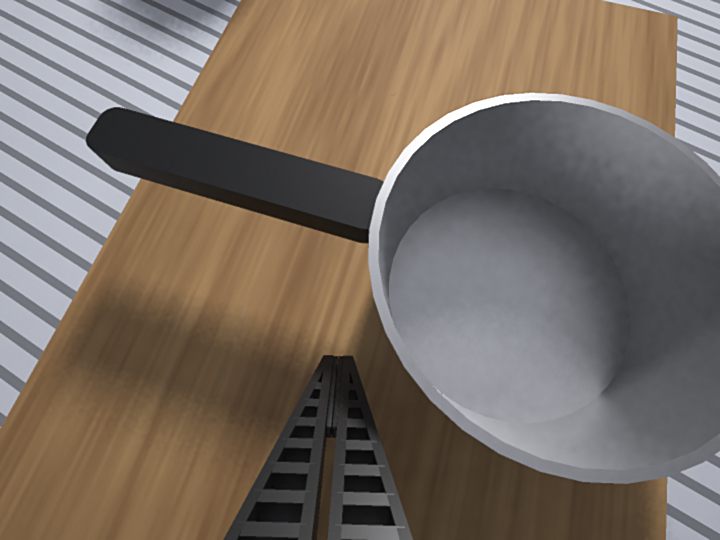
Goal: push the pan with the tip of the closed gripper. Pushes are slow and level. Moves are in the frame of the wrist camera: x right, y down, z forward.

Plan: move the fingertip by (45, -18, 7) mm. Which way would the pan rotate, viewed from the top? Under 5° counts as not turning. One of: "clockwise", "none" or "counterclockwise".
none

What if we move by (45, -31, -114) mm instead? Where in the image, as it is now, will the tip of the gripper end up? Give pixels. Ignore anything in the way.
(637, 338)

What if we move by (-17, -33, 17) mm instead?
(305, 283)

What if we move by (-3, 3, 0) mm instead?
(331, 366)

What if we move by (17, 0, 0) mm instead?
(376, 360)

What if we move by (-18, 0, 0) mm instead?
(298, 360)

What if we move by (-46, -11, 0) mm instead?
(232, 334)
